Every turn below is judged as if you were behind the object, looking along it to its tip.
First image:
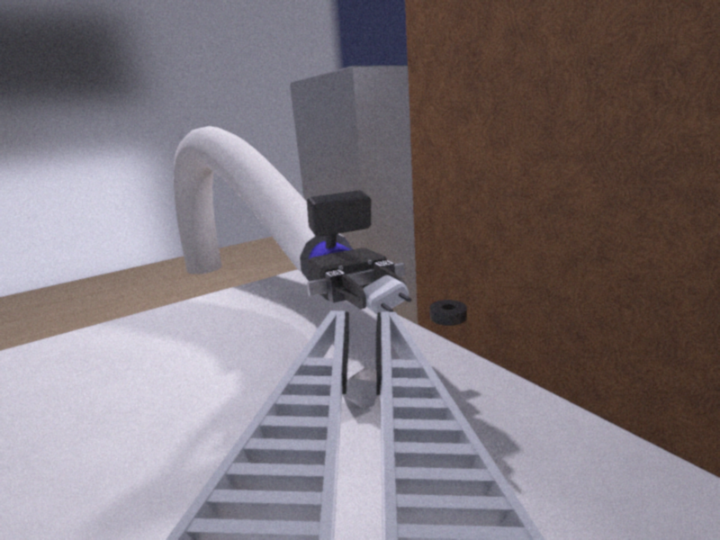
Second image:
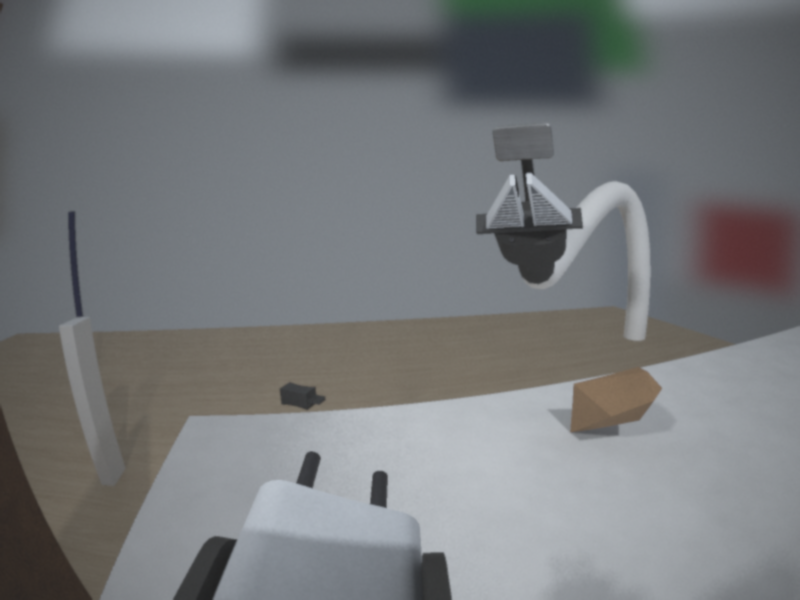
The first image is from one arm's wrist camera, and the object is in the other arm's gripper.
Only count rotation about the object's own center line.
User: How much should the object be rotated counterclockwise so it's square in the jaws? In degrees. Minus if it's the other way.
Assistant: +18
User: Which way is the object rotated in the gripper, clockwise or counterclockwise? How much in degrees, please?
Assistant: Clockwise, 18°
